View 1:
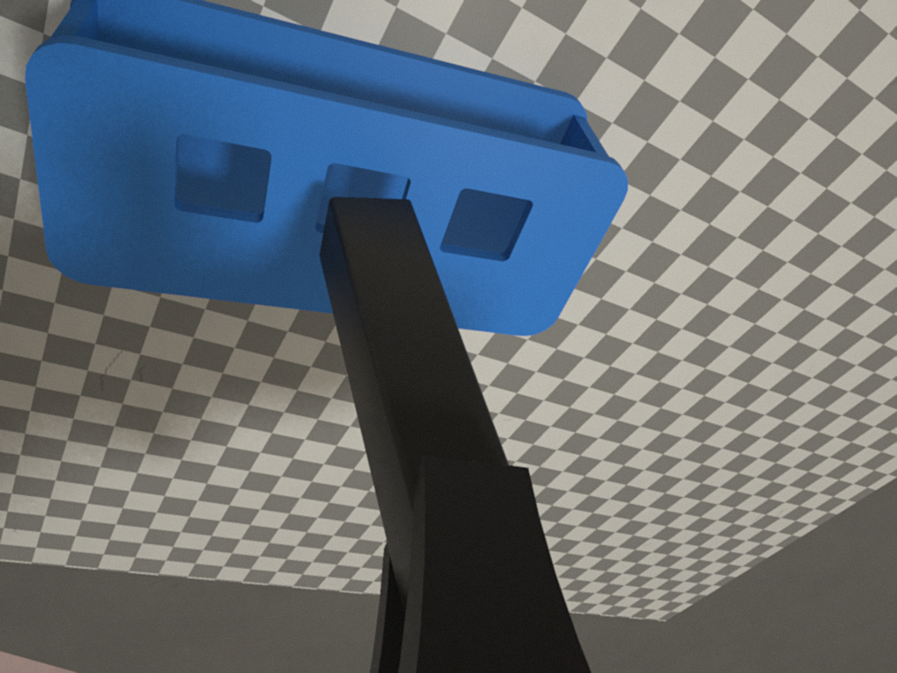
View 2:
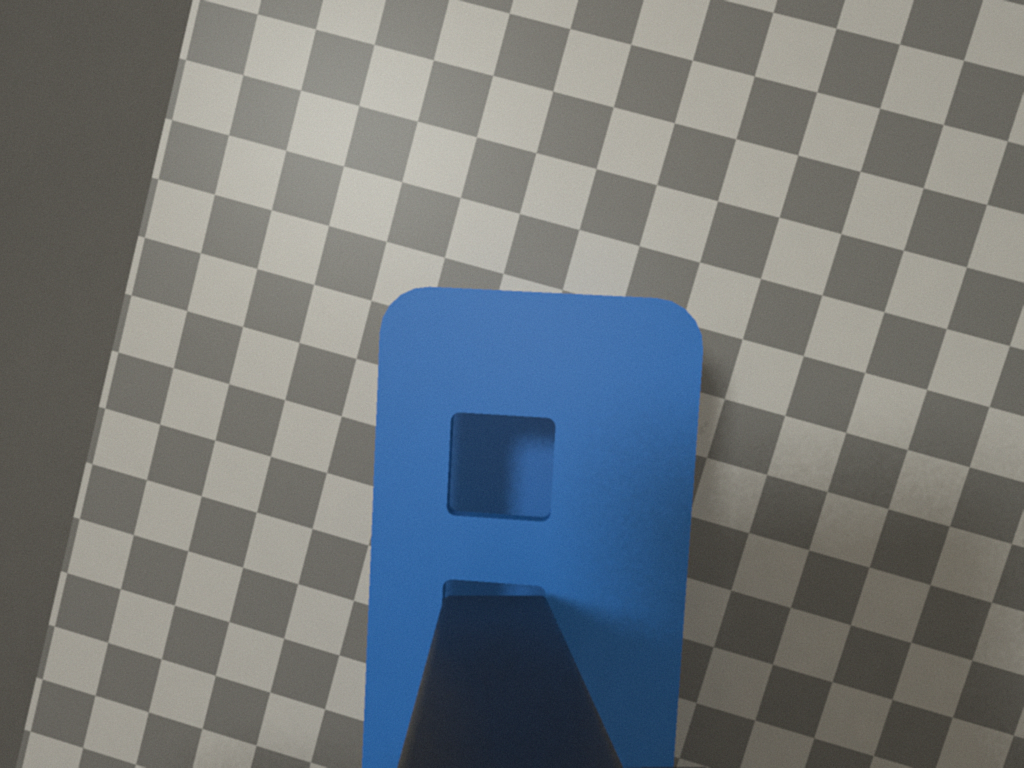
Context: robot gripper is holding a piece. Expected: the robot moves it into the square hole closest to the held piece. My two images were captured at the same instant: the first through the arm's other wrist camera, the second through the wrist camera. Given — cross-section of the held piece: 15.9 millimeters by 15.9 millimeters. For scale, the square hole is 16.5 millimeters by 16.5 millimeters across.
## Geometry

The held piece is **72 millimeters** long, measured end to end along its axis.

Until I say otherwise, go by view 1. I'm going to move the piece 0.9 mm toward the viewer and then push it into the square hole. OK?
Not yet. Swing the piece's back end 7.5° to the left and 8.3° toward the viewer, pivoting on its leading end. Roll it 3.0° clockwise, as seen from its back end. Then make that move, and slide it straight in.

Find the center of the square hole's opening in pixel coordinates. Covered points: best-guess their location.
(362, 205)

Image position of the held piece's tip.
(363, 226)

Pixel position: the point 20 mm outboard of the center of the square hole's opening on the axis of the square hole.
(369, 268)

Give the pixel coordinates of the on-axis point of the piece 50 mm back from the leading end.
(430, 449)

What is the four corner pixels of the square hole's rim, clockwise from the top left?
(328, 161), (412, 177), (392, 244), (314, 232)

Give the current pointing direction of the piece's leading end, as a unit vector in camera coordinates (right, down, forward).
[-0.28, -0.78, 0.57]

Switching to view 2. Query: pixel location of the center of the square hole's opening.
(491, 632)

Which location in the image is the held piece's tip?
(494, 647)

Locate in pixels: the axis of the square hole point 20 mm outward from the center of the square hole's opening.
(477, 692)

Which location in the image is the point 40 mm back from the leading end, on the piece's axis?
(501, 749)

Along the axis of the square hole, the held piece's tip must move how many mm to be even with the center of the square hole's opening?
5.7 mm

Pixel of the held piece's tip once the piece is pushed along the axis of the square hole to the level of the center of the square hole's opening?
(498, 633)

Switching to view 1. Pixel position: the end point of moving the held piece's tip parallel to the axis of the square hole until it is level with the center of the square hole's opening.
(361, 209)
